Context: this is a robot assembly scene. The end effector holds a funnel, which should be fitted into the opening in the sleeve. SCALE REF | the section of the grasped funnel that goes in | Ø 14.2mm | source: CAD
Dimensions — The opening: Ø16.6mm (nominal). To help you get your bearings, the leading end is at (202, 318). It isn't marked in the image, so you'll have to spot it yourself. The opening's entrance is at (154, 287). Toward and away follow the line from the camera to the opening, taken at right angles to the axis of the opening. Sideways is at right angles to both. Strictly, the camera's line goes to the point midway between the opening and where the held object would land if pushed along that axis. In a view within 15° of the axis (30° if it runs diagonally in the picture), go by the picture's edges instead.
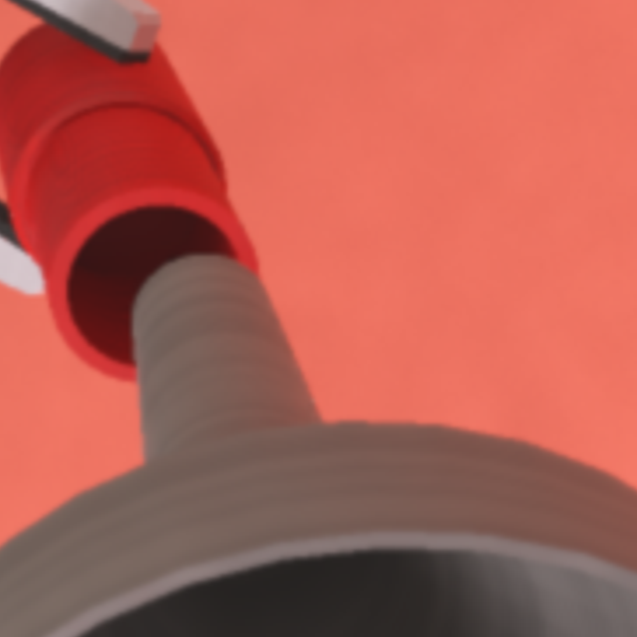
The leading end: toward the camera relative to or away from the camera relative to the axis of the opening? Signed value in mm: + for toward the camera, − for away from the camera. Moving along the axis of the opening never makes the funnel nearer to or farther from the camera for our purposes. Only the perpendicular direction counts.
6.2

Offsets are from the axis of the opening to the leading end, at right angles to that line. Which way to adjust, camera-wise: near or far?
Far.

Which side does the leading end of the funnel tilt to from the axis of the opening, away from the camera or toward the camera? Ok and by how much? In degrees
Toward, 0.8 degrees

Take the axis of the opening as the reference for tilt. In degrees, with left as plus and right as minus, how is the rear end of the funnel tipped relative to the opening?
+4.3°

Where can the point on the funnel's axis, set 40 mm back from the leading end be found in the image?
(269, 594)

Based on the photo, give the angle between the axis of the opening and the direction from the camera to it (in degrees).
24.5 degrees

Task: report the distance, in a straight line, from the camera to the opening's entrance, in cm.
19.1 cm

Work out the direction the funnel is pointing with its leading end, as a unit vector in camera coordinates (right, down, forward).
[0.01, -0.40, 0.92]

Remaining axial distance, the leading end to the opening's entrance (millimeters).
22.8 mm

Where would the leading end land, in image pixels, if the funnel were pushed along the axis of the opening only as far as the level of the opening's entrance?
(159, 219)

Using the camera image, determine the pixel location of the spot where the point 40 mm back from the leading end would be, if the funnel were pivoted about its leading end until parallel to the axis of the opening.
(311, 571)

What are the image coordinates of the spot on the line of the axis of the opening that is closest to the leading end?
(196, 394)
